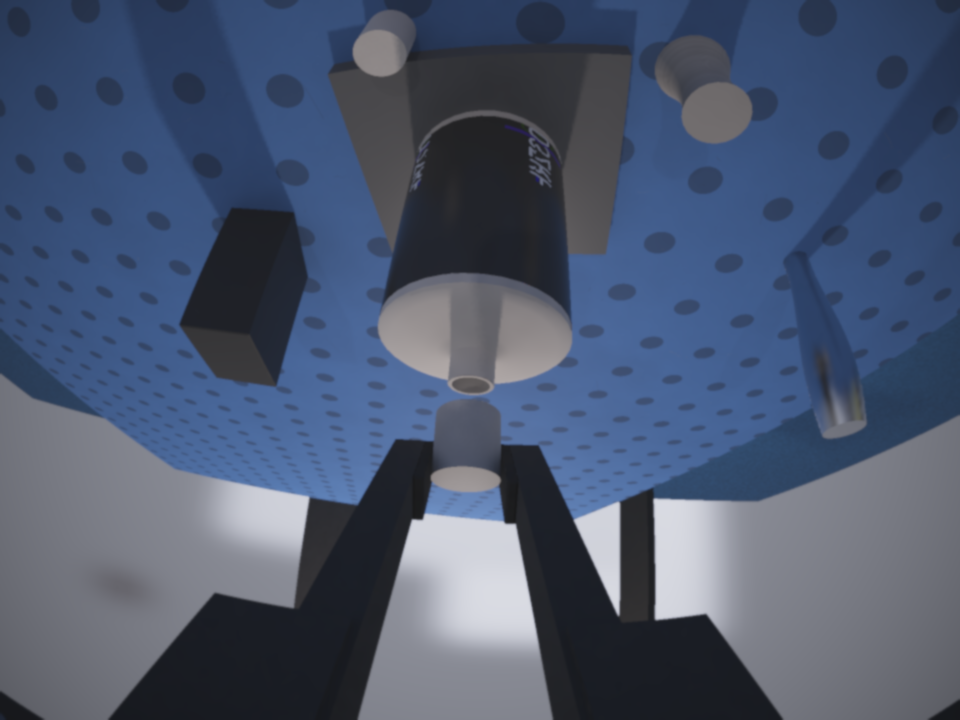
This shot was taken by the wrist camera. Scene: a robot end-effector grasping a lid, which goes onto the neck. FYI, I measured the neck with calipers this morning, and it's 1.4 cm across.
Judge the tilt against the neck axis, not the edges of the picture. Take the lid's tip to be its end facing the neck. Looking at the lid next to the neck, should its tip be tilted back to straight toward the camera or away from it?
Its tip should be tilted back toward the camera.
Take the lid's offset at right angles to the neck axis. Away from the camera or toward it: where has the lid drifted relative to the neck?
Toward it
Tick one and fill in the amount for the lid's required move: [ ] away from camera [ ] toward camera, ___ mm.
Away from camera, 6.1 mm
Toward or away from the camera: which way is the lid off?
Toward the camera
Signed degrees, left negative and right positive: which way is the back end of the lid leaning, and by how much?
+2°
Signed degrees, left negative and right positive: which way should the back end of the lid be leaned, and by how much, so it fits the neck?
-2°
